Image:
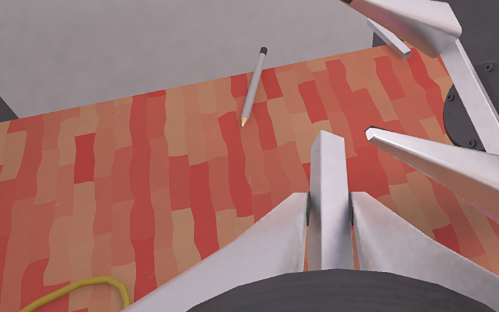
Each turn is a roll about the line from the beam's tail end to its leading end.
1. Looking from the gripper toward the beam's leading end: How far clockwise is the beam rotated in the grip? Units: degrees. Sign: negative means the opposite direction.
25

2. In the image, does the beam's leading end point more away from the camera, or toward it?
away

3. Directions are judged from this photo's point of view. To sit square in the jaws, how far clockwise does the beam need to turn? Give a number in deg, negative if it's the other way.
-25

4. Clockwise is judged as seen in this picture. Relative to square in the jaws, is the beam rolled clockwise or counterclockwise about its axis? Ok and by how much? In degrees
clockwise, 25°
